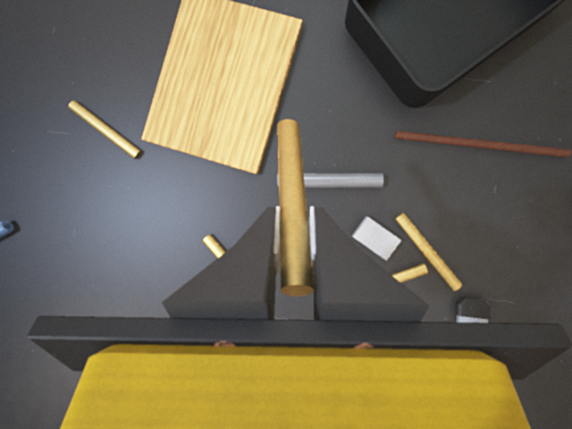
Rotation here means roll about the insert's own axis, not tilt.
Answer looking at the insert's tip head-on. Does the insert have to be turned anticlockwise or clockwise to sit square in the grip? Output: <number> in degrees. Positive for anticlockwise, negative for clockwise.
-9
